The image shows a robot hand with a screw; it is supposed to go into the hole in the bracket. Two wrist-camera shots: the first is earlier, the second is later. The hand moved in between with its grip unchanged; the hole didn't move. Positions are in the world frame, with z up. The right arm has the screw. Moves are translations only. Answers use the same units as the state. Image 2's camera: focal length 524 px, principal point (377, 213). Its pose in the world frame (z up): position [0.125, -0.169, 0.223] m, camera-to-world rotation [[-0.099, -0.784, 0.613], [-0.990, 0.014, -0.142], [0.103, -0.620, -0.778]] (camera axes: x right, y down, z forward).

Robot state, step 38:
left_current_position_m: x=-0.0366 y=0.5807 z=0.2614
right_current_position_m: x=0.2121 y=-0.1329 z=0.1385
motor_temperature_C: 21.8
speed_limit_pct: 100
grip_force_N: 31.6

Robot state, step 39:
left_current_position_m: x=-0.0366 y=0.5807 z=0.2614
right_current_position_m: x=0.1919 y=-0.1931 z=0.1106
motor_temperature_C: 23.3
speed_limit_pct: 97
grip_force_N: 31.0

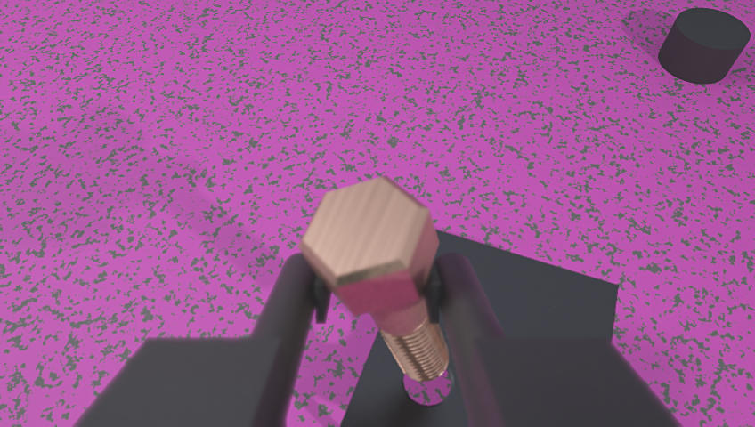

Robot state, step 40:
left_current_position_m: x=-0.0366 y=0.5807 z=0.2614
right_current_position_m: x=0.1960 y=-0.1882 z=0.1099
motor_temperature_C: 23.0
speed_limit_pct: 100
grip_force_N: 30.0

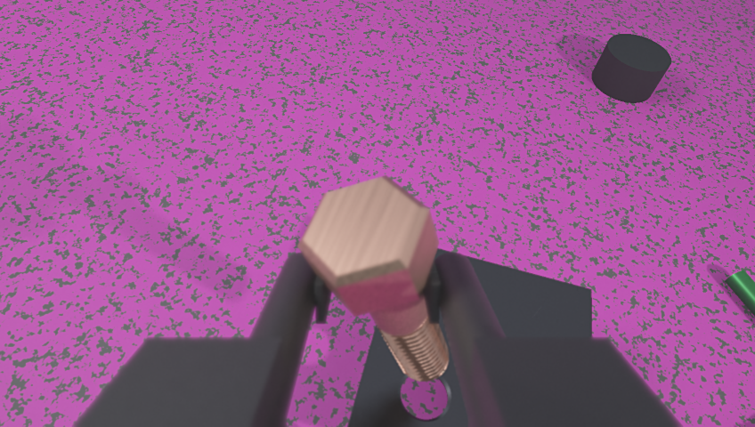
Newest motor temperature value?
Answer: 23.0 C
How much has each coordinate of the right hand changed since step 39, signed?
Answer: x=0.0041 y=0.0049 z=-0.0007
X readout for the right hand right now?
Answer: 0.1960 m
